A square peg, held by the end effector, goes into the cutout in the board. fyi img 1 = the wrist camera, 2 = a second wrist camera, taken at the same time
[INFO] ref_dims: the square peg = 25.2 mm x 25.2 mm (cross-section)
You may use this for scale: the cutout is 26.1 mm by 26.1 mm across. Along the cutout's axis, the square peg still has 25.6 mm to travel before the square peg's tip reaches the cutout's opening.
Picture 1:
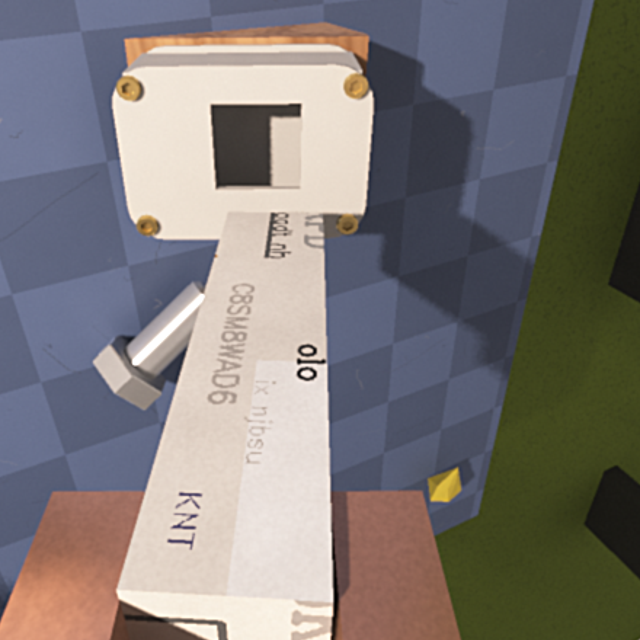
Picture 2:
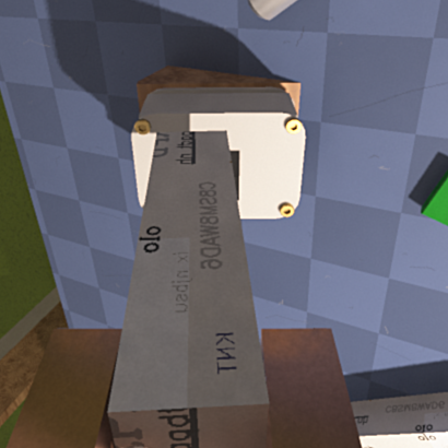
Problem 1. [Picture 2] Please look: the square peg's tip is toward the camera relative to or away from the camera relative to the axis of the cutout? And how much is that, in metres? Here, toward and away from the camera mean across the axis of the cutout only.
0.0207 m toward

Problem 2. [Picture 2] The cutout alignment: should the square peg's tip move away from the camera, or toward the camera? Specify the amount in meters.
0.0207 m away

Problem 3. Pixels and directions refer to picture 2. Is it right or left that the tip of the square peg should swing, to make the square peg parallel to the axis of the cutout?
Right

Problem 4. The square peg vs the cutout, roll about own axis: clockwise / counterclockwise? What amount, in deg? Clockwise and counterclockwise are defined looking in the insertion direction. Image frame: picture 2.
0°
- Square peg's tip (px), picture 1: (275, 253)
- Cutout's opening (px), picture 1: (256, 148)
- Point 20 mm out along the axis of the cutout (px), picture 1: (254, 173)
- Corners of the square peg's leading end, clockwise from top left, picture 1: (228, 211), (322, 213), (320, 293), (232, 291)
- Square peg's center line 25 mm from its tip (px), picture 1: (269, 305)
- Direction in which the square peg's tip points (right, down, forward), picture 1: [0.06, -0.52, 0.85]
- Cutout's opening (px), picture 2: (210, 176)
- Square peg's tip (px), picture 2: (193, 162)
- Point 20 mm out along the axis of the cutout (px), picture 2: (209, 201)
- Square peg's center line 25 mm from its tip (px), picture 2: (193, 199)
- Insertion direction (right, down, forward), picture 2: [0.01, -0.49, 0.87]
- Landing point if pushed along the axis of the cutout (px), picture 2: (196, 132)
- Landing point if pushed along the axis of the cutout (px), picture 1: (275, 213)

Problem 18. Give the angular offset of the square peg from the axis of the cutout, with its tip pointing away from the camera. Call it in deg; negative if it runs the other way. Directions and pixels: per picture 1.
0
